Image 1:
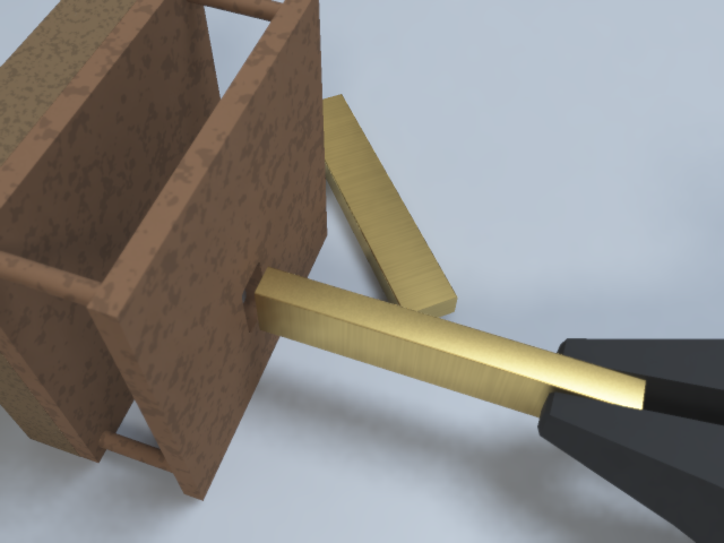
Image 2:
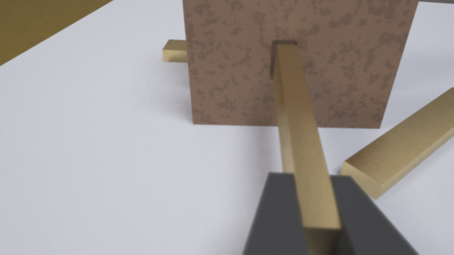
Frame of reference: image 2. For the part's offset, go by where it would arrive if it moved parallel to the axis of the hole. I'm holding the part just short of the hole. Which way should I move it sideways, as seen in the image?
Left.
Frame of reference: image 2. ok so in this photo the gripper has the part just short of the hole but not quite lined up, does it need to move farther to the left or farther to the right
farther to the left
